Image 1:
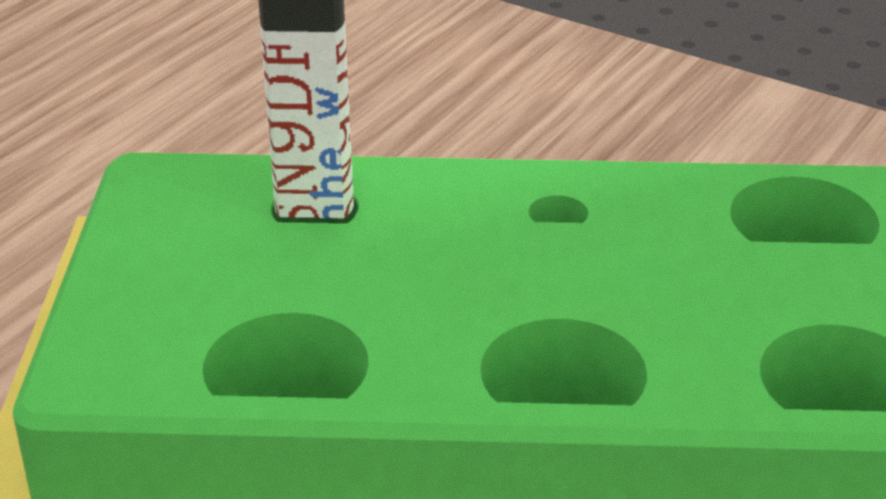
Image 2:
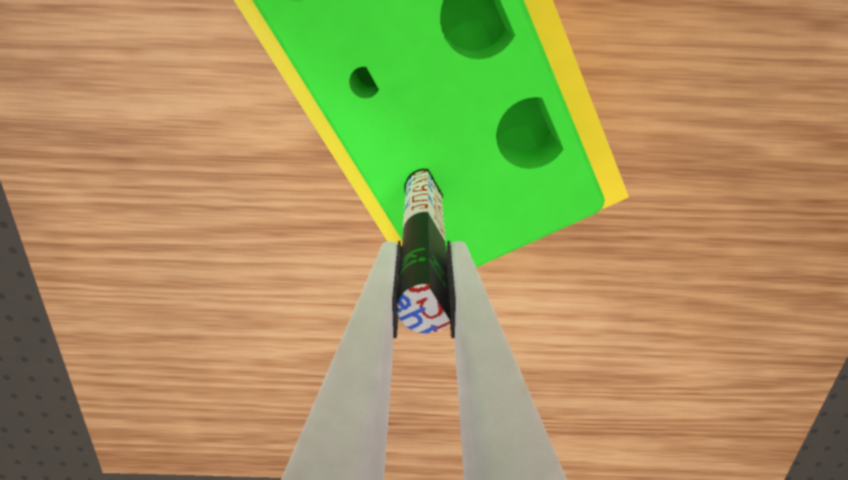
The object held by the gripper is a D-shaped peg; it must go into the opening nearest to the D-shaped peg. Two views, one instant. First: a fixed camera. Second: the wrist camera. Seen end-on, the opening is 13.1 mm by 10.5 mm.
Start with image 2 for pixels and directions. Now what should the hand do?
It's lined up and straight, so slide it straight in.
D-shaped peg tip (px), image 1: x=314, y=206
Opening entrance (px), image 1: x=314, y=207
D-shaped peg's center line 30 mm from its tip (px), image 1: x=303, y=32
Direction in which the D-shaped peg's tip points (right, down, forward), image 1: [0.00, 0.81, 0.59]
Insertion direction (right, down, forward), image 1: [0.00, 0.81, 0.59]
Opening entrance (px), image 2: x=425, y=188
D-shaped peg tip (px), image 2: x=425, y=188
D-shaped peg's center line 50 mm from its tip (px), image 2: x=425, y=266
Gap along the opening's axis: 0.2 mm
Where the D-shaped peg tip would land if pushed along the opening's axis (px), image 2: x=425, y=188
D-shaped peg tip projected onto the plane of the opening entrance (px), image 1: x=314, y=207
